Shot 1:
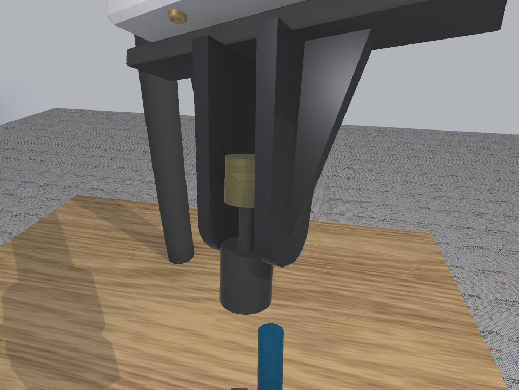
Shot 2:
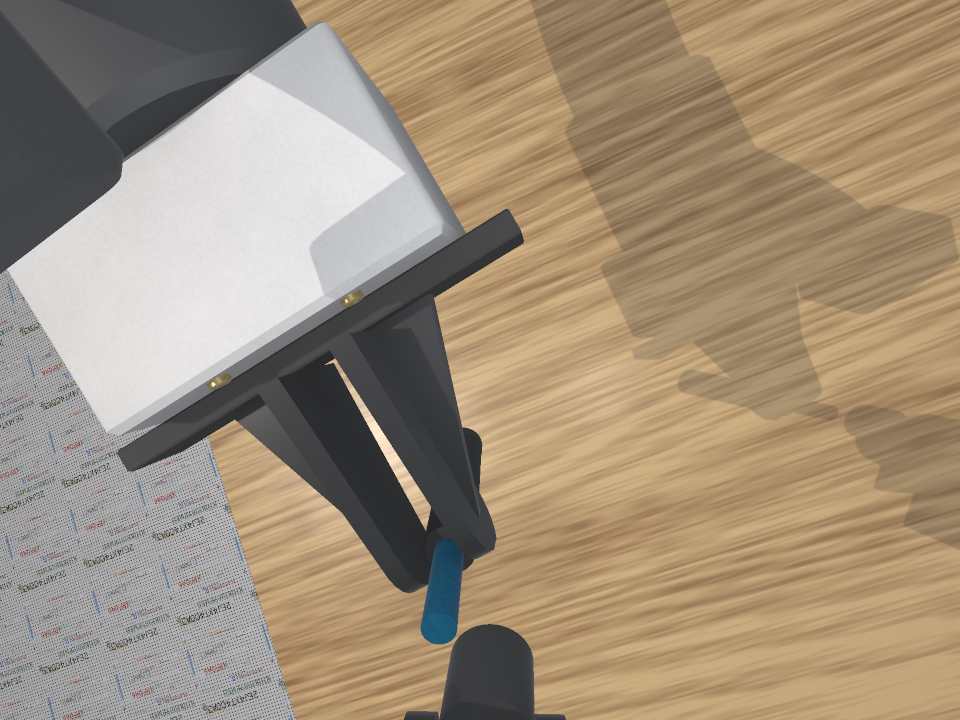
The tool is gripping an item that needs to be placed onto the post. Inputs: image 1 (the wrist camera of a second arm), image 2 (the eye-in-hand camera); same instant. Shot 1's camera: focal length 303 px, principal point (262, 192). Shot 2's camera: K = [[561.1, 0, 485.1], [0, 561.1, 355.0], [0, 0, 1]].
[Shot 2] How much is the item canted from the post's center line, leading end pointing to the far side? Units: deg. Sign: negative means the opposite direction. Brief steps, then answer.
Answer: Leading end at (491, 659)
10 mm back along its center line: (488, 702)
If it were straight, that would be at (491, 704)
The difference has a component of 1.3 px to the near side
At about 4.82 px/mm, that's 1.3 / 4.82 = 0.3 mm
Its back end leans asin(0.3 / 10) = 2° that way, so its leading end points to the far side
Final answer: 2
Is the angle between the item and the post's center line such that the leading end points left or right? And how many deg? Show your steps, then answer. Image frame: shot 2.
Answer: Leading end at (491, 659)
10 mm back along its center line: (488, 702)
If it were straight, that would be at (491, 704)
The difference has a component of 3.3 px left
At about 5.83 px/mm, that's 3.3 / 5.83 = 0.6 mm
Its back end leans asin(0.6 / 10) = 3° that way, so its leading end points right
Final answer: Right, 3°
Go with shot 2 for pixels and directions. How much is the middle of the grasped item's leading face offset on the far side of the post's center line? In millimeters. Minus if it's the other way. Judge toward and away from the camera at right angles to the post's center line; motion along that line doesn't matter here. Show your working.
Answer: Shot 2: leading end at (491, 659), post at (438, 628)
Shot 1: leading end at (245, 299), post at (270, 330)
Let g be the gap along the axis, d the offset away from shot 2's camera, and s the offset to the right in shot 2
s ≈ 10.6 mm
In shot 2 it looks 4.0 mm out along the axis: 0.64 g + 0.77 d - 0.05 s = 4.0
In shot 1 it looks -7.7 mm across the axis (right is positive): 0.57 d - 0.82 s = -7.7
Solving: g = 5.0 mm, d = 1.7 mm
Final answer: 1.7
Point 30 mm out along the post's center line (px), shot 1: (272, 227)
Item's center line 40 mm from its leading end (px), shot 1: (249, 168)
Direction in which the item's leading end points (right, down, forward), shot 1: [-0.04, 0.97, 0.22]
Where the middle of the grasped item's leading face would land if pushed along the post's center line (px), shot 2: (492, 639)
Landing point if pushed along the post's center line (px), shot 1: (245, 315)
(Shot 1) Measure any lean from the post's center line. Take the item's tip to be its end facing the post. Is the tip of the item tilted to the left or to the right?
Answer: The tip is tilted to the left.
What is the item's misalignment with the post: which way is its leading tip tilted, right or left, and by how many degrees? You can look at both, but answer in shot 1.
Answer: Left, 2 degrees
